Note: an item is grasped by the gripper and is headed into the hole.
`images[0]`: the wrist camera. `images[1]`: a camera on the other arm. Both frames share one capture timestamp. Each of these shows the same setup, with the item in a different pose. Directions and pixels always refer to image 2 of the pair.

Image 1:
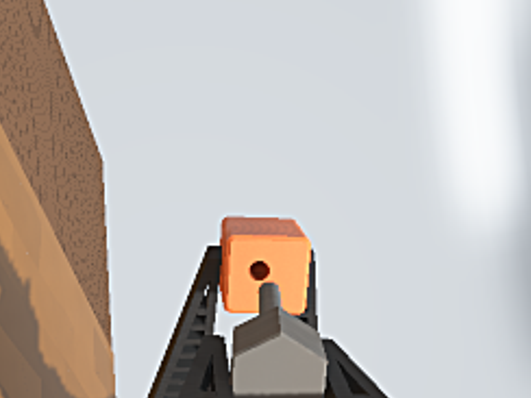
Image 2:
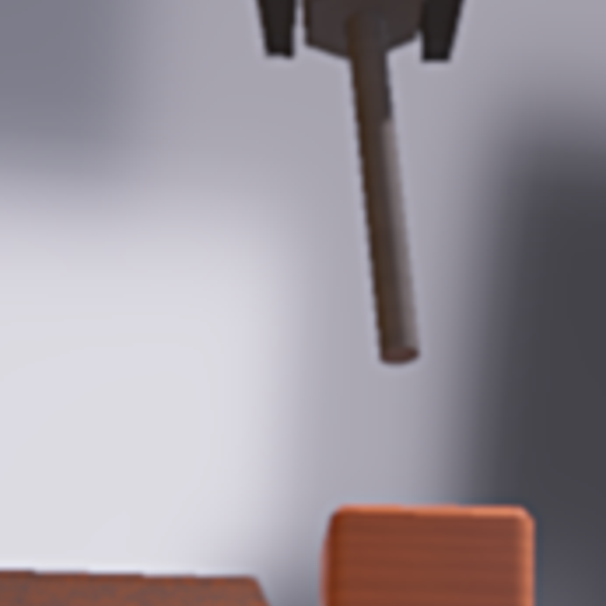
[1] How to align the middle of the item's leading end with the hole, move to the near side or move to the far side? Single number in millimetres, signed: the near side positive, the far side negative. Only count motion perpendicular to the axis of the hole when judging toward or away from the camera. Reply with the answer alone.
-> +1
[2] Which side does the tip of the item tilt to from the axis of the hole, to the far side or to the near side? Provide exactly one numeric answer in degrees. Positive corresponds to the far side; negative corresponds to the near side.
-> -2.6
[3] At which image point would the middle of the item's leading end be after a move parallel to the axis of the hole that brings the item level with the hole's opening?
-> [398, 535]

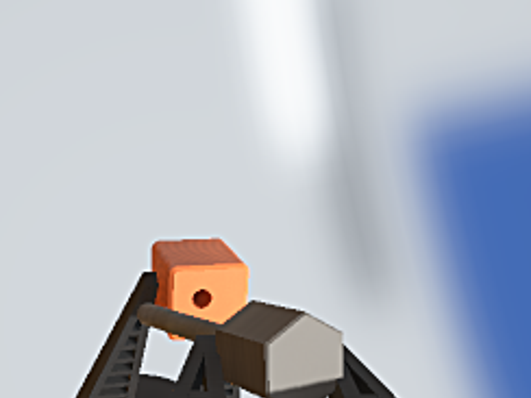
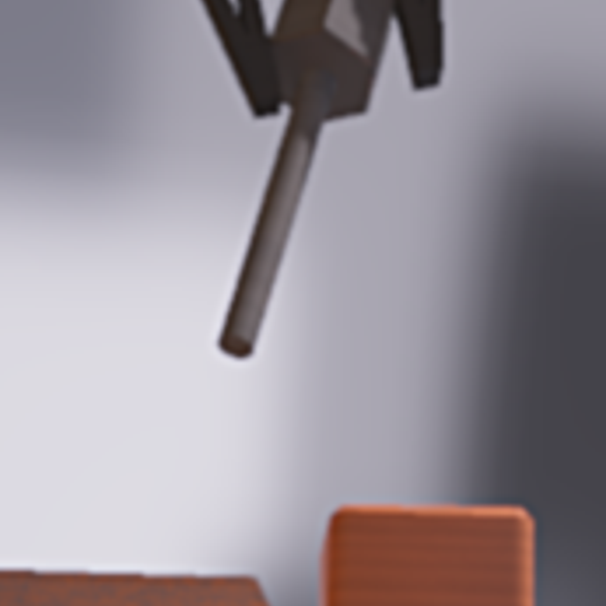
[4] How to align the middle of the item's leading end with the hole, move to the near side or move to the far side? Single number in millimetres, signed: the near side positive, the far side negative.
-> +7
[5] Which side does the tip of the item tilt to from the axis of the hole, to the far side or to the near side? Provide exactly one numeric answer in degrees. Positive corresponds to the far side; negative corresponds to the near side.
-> -14.1
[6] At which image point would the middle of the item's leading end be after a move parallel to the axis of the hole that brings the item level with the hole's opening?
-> [228, 542]

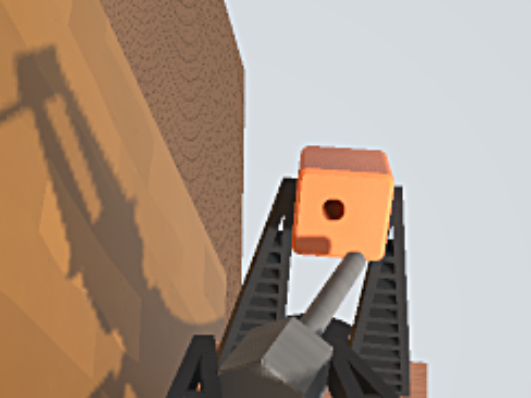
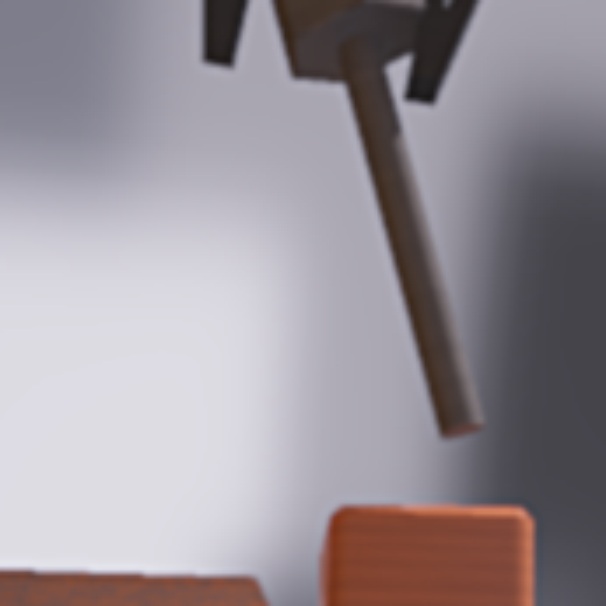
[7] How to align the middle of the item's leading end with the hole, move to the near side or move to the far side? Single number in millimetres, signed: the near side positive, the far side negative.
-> -9
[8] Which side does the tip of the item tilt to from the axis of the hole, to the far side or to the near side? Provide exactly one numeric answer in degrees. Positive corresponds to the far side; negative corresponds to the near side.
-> +6.0
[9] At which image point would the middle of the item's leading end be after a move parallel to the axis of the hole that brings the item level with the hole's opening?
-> [461, 513]

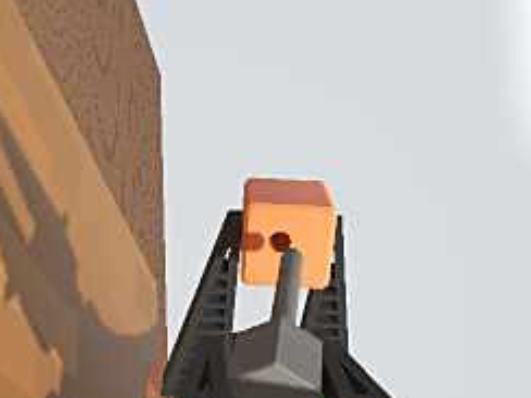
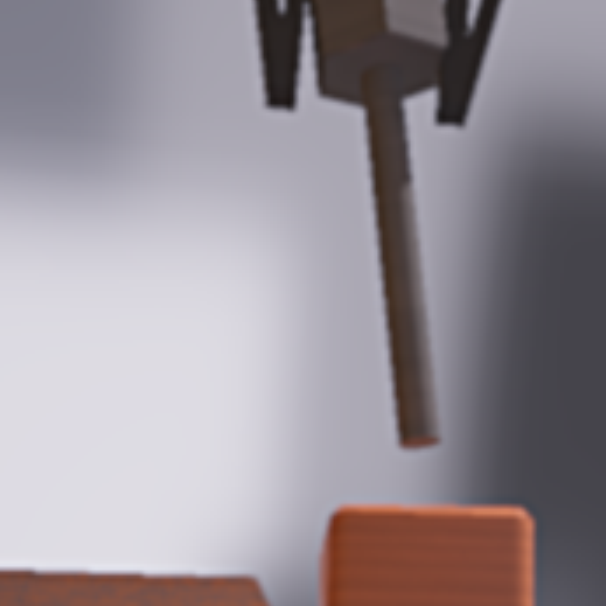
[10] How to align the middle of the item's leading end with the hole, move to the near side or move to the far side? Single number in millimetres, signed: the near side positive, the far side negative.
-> 0
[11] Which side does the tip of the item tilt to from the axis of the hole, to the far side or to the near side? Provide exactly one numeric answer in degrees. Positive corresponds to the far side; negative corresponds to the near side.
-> +3.4
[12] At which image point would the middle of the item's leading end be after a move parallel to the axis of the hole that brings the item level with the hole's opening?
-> [419, 533]
